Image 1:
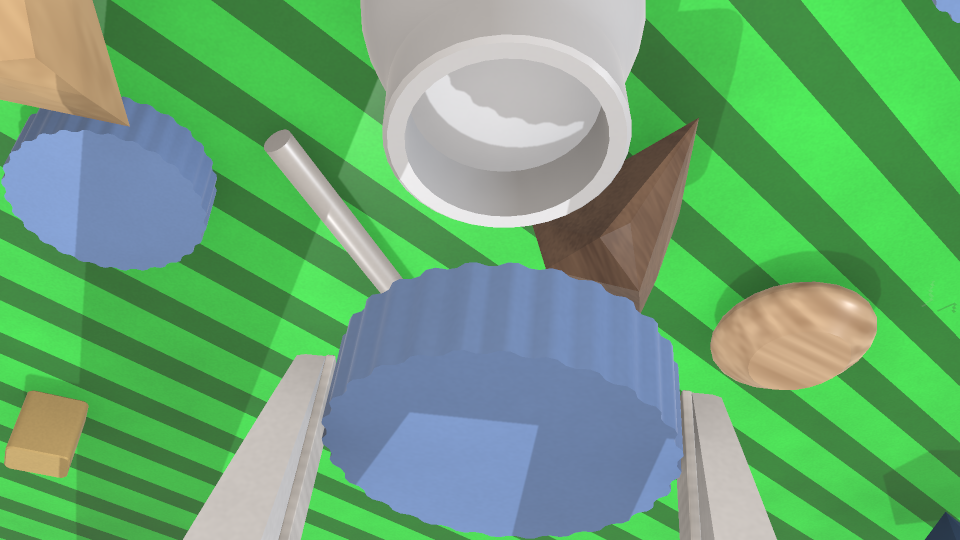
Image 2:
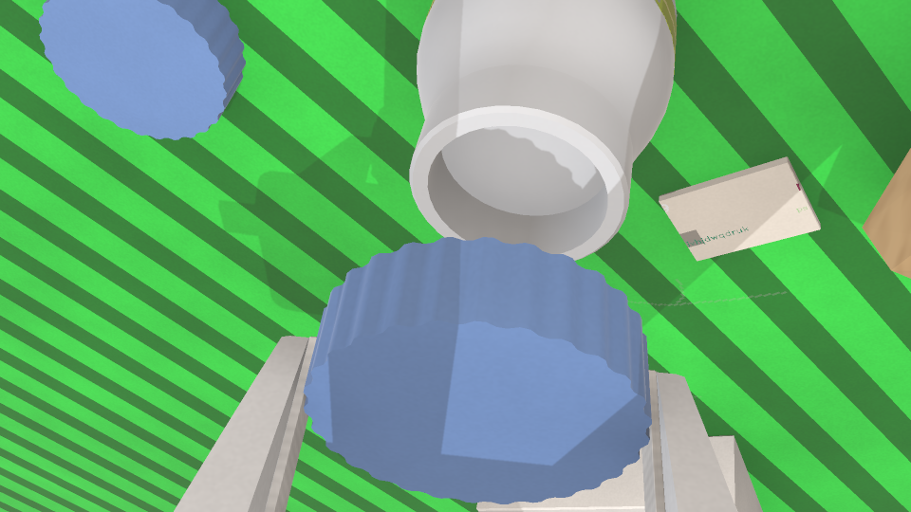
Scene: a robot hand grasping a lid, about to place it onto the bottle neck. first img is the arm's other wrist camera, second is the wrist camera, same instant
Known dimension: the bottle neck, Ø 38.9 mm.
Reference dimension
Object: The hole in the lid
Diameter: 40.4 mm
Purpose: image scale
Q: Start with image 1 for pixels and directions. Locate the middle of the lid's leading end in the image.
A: (507, 374)
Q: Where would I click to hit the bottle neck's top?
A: (506, 144)
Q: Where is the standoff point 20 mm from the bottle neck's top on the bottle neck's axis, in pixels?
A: (509, 236)
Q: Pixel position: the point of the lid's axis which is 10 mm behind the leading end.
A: (501, 438)
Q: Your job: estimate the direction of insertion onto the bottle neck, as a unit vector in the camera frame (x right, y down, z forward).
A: [0.00, -0.75, 0.66]
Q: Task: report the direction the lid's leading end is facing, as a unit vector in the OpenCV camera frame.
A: [0.10, -0.75, 0.66]
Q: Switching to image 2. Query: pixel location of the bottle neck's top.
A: (516, 196)
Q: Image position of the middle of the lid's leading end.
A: (482, 346)
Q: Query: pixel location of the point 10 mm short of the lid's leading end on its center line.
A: (476, 407)
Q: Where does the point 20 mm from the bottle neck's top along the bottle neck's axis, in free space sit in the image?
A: (497, 283)
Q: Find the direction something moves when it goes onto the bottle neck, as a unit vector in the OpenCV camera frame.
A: [0.20, -0.74, 0.65]
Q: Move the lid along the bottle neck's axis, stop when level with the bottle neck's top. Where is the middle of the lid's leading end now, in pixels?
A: (521, 164)
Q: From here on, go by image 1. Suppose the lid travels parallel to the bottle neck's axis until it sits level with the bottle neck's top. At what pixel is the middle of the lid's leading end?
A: (502, 181)
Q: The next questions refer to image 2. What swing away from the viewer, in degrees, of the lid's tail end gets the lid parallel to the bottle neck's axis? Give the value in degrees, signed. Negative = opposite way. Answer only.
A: 1
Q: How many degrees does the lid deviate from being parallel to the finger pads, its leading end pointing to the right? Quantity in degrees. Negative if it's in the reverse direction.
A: 0
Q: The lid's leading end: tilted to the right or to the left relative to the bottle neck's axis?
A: Left
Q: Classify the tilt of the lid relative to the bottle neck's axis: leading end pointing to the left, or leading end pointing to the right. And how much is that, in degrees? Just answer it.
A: Left, 6°
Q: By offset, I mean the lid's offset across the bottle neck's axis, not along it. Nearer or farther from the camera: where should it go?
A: farther
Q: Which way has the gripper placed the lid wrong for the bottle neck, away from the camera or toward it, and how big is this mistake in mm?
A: Toward the camera, 7.8 mm.
